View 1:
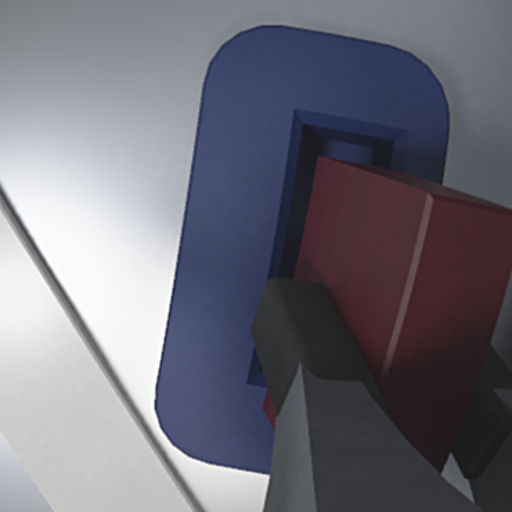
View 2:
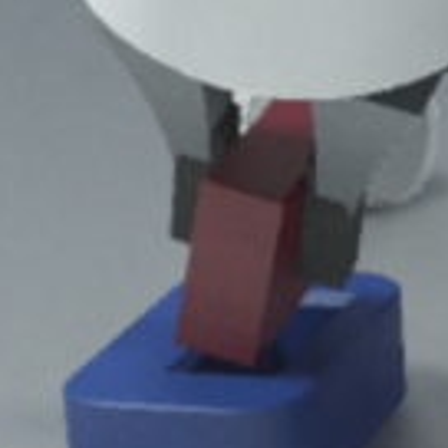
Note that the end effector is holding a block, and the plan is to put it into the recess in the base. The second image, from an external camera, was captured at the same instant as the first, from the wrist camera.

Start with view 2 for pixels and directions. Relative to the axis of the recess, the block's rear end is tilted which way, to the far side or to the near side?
near side
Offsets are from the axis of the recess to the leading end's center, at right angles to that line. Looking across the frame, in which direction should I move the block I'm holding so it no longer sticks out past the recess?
To the right.
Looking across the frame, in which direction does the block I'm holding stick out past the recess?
To the left.
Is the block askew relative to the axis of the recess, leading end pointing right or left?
left
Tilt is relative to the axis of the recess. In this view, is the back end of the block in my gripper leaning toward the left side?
No
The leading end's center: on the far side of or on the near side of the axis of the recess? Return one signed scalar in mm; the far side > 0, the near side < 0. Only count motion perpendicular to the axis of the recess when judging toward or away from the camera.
-4.5
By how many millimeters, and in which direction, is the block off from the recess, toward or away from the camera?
4.5 mm toward the camera
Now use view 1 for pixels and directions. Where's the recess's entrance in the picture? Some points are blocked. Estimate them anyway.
[331, 259]
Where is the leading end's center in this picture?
[331, 292]
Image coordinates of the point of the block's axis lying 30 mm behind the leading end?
[423, 374]
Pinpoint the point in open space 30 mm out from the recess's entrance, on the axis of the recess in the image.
[367, 284]
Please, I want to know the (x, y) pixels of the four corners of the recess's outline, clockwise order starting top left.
[303, 121], [397, 139], [349, 391], [259, 375]
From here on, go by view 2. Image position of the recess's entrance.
[263, 331]
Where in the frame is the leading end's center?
[252, 305]
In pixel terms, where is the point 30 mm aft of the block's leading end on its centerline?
[280, 154]
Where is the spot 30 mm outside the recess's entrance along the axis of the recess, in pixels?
[253, 168]
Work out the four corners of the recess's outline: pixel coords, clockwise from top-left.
[177, 368], [258, 292], [343, 295], [268, 373]
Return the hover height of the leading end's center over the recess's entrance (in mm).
6.3 mm
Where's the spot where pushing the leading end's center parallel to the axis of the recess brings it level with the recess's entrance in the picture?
[255, 339]
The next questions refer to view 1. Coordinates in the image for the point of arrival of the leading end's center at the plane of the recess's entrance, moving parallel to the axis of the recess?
[325, 287]
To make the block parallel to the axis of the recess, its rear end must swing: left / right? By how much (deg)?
left, 14 degrees
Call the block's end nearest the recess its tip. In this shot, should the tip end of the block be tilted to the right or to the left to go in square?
It should be tilted to the right.
